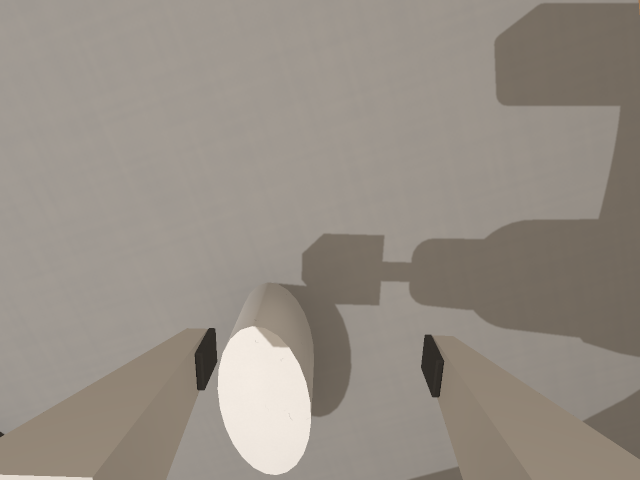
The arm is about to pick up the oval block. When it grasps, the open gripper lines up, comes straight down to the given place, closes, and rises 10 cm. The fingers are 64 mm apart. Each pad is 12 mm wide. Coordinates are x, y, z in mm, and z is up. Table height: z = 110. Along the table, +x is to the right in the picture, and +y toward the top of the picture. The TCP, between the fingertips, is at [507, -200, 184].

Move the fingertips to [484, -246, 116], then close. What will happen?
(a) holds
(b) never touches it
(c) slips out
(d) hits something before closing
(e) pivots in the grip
a

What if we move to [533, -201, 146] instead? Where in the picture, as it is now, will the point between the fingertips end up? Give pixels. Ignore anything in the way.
[385, 301]

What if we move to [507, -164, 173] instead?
[319, 229]
